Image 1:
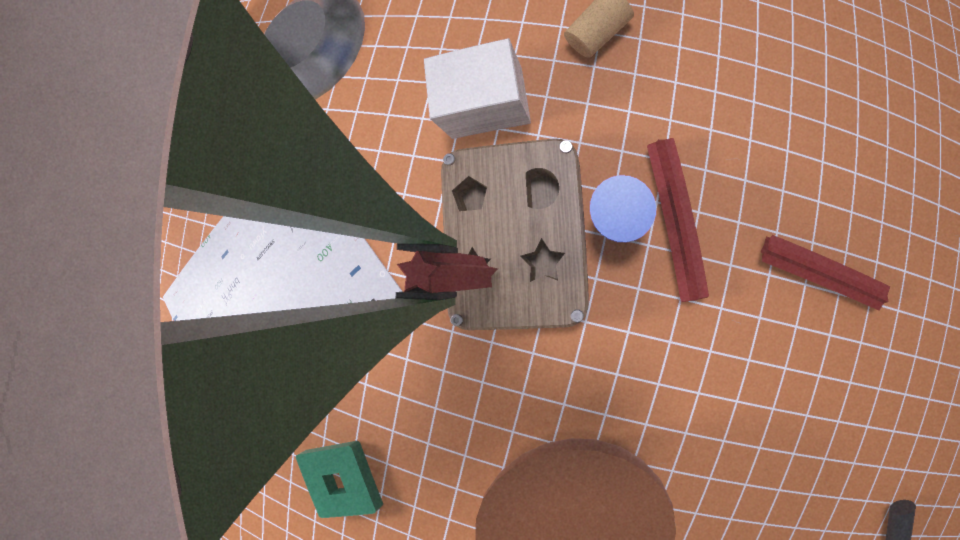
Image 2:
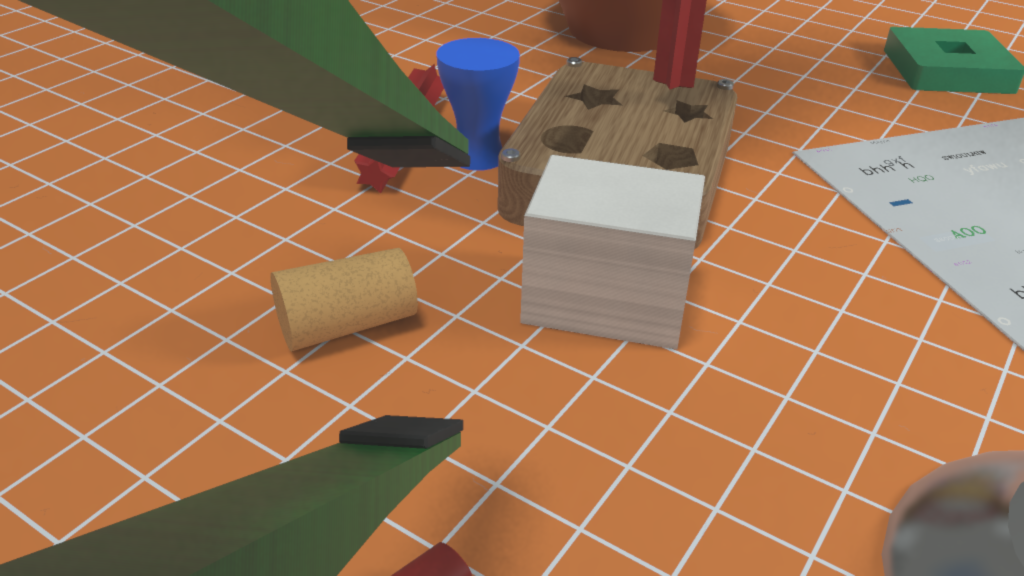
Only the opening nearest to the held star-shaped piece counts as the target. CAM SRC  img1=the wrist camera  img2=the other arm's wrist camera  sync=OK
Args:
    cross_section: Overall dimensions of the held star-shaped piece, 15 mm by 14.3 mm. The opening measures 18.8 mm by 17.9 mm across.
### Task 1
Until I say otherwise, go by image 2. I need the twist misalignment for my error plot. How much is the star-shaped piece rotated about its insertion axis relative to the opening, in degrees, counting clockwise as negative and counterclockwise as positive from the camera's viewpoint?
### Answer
-4°

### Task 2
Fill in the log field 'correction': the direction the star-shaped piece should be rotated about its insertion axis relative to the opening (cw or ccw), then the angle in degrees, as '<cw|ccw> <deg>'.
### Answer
ccw 4

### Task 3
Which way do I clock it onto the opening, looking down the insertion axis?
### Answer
Counterclockwise

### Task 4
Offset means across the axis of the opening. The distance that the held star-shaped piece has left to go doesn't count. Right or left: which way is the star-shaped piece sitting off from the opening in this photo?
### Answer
left

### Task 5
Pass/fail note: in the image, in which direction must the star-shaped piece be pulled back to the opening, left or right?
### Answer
Right

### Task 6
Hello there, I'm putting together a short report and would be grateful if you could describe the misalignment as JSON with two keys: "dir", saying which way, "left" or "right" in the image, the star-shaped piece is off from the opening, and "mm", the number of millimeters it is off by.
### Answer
{"dir": "left", "mm": 6.5}

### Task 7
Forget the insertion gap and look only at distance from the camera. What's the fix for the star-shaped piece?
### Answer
Move it toward the camera.

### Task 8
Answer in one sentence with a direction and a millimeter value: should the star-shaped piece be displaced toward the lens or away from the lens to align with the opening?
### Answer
It should be displaced 4.8 mm toward the lens.
